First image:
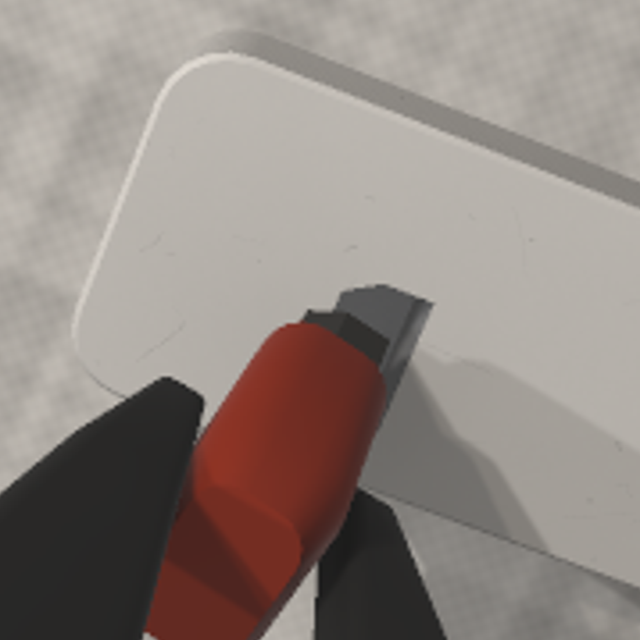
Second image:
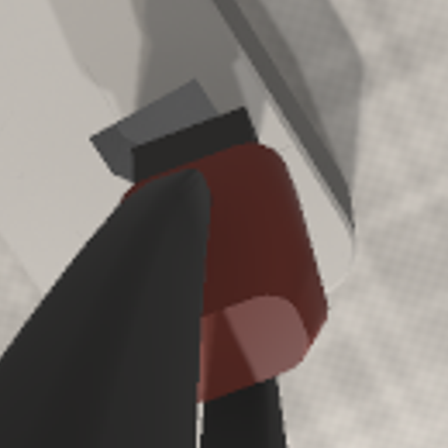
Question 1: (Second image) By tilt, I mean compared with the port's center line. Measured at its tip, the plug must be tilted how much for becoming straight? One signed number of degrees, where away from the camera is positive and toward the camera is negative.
+5°
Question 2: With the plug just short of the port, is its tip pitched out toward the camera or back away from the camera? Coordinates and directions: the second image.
Out toward the camera
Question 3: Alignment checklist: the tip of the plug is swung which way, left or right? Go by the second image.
left
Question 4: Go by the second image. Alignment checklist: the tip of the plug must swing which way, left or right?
right
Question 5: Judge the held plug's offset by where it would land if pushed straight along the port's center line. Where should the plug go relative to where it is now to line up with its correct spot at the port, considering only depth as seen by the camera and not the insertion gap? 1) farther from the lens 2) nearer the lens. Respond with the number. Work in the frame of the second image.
2
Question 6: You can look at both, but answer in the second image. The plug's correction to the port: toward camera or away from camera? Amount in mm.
Toward camera, 1.0 mm.
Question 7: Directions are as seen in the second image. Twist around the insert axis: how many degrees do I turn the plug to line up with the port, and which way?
11°, counterclockwise
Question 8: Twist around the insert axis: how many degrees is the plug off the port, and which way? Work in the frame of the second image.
11°, clockwise
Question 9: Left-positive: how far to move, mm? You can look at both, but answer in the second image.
5.4 mm
